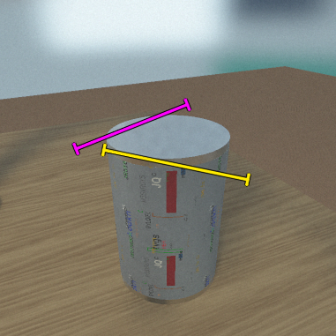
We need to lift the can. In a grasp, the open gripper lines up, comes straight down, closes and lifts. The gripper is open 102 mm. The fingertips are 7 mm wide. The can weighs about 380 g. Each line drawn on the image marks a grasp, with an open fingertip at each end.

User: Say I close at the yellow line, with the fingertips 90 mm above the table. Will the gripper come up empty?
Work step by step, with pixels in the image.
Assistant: Open fingertips: [103, 149] and [247, 179]
Way in: clear.
The fingers overlap it by 20 mm from their tips.
Width at the pads: 73 mm
Once gripped, the pads press on it head-on.
Weight: about 380 g
Center of mass: [167, 209], 1 mm horizontally from the middle of where it's gripped
The pads can hold that.
Answer: No
